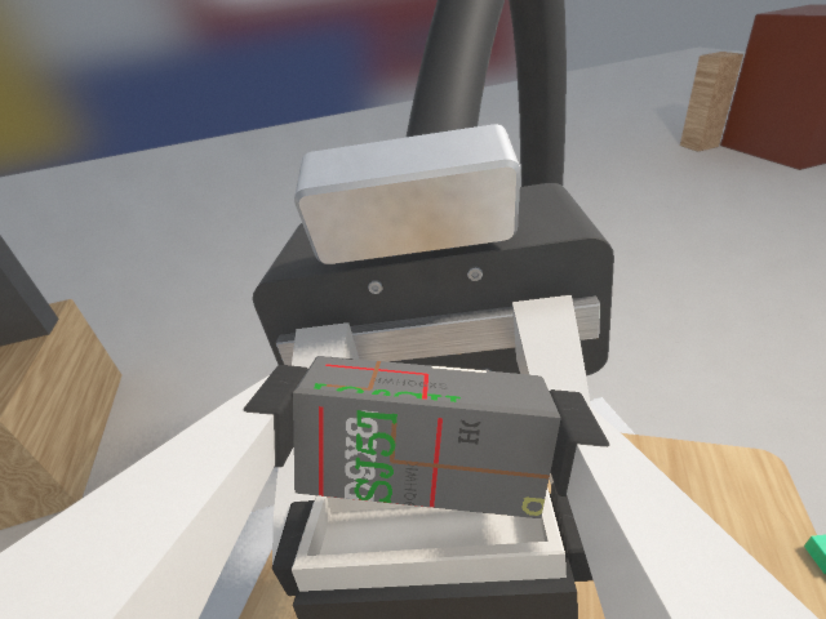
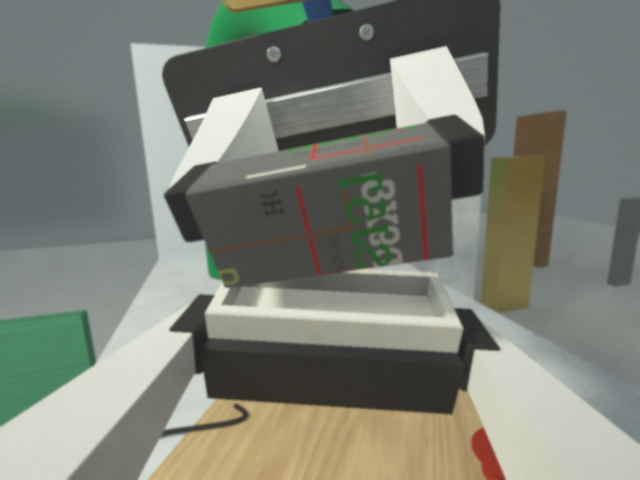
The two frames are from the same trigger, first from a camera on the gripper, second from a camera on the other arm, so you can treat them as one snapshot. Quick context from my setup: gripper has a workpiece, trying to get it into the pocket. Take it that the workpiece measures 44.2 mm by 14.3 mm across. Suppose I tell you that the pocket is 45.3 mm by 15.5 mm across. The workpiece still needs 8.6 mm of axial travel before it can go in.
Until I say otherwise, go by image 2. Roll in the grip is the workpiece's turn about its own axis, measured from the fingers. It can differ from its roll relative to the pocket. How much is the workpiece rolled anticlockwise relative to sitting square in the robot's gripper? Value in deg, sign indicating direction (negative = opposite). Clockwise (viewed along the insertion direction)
0
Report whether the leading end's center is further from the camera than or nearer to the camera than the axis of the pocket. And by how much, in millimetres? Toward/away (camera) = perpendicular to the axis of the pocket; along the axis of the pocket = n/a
0 mm
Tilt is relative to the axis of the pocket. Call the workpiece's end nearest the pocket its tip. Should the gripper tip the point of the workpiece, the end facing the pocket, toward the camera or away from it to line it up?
Toward the camera
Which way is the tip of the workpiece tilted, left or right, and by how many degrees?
Right, 13 degrees
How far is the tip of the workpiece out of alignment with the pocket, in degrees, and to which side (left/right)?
13 degrees, right
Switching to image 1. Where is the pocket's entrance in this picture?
(425, 515)
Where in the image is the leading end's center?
(418, 482)
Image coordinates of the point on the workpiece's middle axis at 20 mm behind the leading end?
(426, 390)
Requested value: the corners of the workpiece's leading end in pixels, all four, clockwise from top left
(318, 451), (524, 471), (535, 518), (299, 493)
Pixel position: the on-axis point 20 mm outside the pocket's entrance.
(408, 435)
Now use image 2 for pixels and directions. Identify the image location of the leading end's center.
(334, 255)
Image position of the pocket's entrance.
(333, 290)
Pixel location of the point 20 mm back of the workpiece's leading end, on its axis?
(314, 163)
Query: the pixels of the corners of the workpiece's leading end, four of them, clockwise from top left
(244, 253), (433, 224), (448, 257), (230, 288)
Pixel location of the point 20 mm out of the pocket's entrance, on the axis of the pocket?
(337, 203)
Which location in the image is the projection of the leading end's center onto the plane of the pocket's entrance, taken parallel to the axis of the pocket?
(333, 290)
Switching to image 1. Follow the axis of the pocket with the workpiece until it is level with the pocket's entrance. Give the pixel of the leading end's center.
(425, 514)
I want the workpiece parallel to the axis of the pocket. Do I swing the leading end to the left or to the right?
Right
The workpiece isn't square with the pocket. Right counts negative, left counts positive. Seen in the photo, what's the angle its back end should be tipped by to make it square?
14°
